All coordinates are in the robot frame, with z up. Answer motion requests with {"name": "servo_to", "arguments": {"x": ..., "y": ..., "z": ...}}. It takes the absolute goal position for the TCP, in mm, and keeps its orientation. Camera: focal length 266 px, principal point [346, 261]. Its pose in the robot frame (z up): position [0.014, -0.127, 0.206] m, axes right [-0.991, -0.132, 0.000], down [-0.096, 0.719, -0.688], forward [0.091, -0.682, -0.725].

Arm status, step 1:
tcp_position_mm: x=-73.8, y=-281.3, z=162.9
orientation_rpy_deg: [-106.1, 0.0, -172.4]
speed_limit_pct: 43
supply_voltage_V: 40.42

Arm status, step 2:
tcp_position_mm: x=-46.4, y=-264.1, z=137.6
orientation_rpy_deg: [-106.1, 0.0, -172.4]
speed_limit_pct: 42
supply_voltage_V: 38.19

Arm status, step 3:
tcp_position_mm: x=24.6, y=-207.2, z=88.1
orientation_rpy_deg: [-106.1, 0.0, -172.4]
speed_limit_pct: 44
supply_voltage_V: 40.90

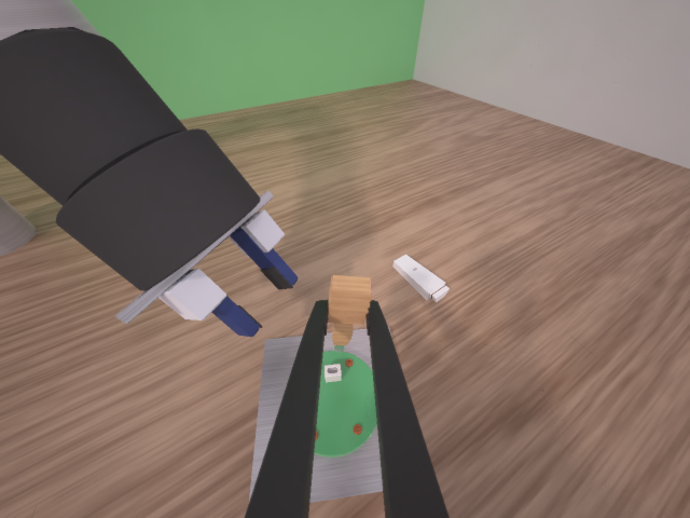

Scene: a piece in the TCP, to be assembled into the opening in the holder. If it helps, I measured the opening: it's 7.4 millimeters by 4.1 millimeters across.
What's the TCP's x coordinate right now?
24.6 mm
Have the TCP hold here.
{"name": "servo_to", "arguments": {"x": 24.6, "y": -207.2, "z": 88.1}}
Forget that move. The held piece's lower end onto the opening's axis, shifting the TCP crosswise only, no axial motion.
{"name": "servo_to", "arguments": {"x": 28.5, "y": -202.0, "z": 88.1}}
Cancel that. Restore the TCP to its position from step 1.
{"name": "servo_to", "arguments": {"x": -73.8, "y": -281.3, "z": 162.9}}
